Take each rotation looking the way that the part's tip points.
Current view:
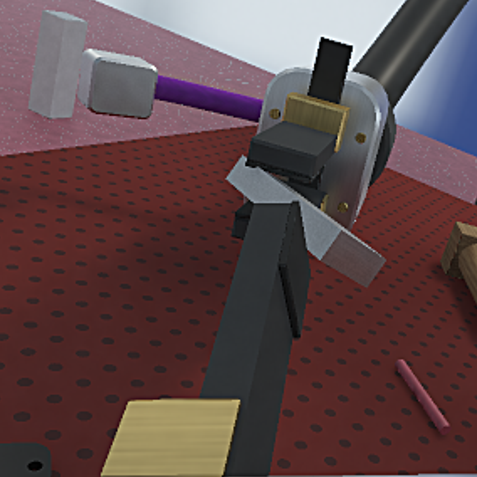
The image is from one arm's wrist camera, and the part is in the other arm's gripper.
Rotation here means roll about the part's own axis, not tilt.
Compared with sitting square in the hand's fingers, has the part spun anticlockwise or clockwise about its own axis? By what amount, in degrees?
Anticlockwise, 26 degrees
